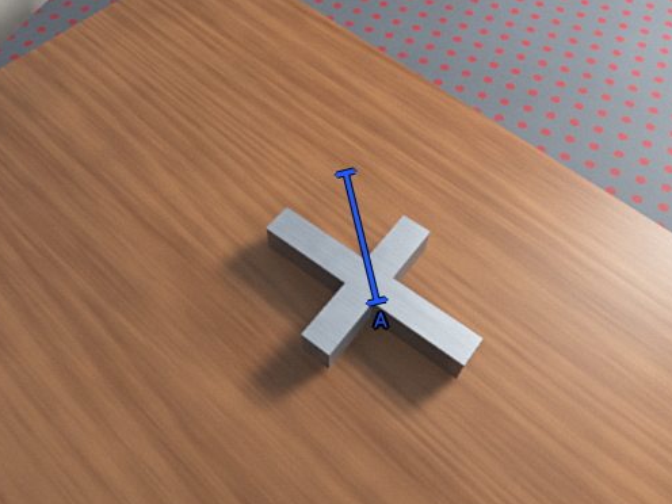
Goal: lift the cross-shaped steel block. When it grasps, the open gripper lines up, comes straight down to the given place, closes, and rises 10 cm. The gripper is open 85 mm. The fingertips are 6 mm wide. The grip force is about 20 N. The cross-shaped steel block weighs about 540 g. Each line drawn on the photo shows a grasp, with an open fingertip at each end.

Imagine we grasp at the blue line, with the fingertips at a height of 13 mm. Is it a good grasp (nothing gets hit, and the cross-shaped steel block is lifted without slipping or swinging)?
No
